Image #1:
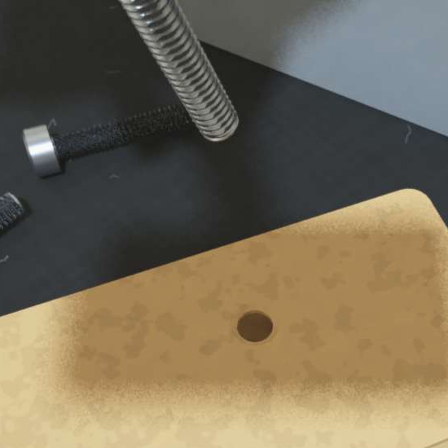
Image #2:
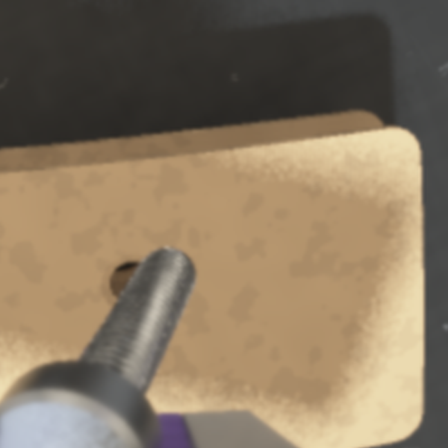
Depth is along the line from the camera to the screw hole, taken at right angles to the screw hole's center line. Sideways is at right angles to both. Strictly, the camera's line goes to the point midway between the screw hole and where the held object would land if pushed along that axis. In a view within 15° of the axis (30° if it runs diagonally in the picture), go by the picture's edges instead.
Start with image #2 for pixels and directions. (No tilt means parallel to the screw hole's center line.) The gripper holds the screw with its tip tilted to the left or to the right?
The tip is tilted to the right.
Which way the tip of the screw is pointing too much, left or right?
It points too much to the right.
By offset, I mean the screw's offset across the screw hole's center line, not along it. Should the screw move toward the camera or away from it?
away
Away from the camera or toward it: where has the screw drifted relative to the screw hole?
Toward it
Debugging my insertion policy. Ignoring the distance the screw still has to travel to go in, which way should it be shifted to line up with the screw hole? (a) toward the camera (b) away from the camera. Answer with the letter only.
b
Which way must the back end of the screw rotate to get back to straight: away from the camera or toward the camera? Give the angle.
Away from the camera, 7°
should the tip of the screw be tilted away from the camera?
no
